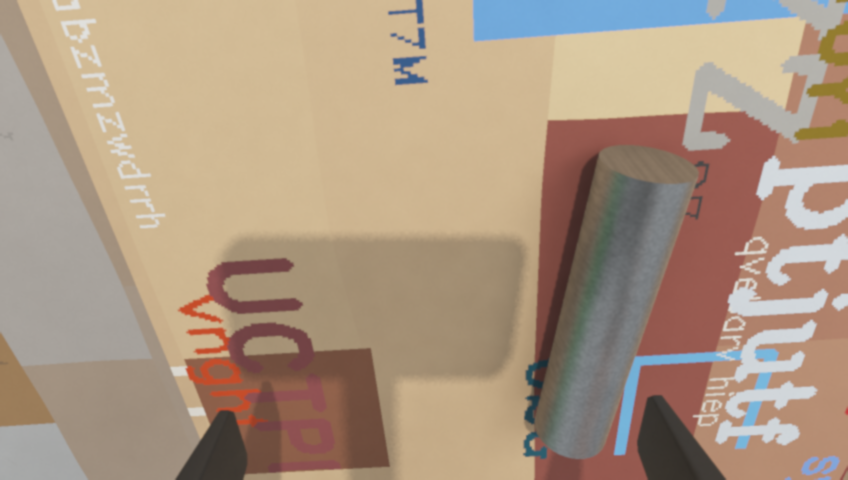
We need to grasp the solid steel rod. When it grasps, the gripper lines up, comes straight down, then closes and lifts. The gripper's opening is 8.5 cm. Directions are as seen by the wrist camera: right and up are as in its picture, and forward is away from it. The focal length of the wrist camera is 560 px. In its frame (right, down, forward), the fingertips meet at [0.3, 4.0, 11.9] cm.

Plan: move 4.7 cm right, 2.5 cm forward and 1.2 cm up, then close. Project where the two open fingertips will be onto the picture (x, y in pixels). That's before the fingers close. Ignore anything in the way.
[455, 355] and [787, 343]

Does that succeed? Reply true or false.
true

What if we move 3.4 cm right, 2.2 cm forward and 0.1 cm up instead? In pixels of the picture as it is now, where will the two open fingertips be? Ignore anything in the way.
[404, 399] and [744, 387]
